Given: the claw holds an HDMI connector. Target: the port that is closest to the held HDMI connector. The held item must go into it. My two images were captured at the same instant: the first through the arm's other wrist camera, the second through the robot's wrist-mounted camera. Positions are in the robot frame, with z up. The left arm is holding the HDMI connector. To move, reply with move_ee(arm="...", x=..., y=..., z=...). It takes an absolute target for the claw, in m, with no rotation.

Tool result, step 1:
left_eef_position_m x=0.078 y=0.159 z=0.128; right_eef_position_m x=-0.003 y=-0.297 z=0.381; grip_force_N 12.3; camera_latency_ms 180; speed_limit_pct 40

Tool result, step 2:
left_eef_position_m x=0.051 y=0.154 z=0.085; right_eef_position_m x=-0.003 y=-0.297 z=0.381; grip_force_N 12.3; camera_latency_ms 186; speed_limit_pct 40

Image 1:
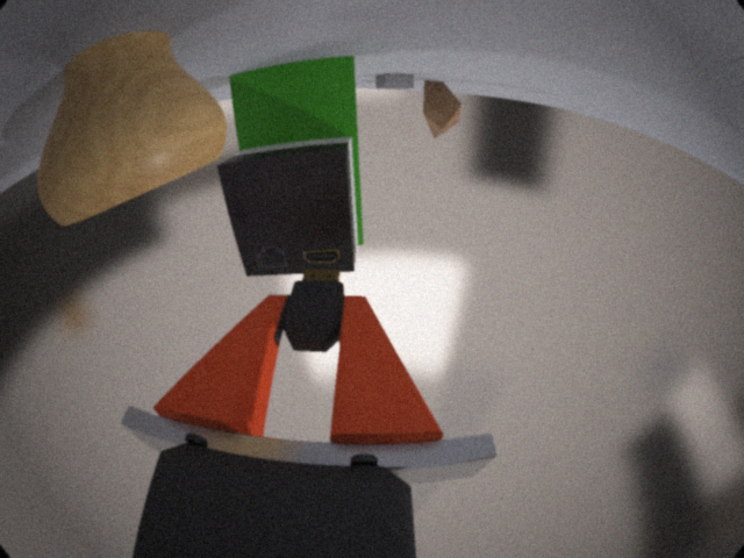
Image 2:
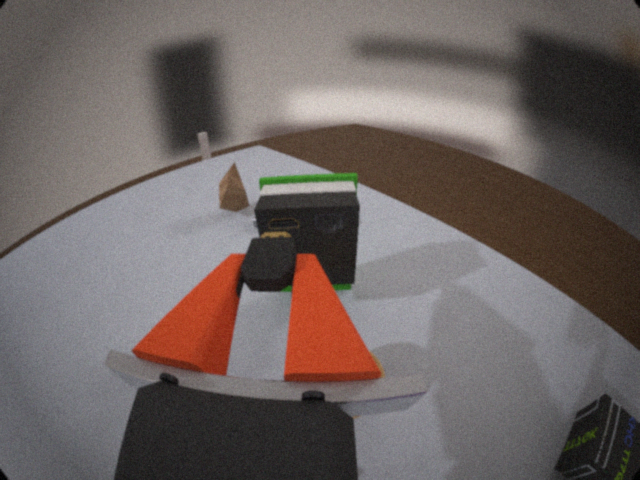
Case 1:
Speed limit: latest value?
40%
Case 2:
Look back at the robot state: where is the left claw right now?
x=0.051 y=0.154 z=0.085
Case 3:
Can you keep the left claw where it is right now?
move_ee(arm="left", x=0.051, y=0.154, z=0.085)
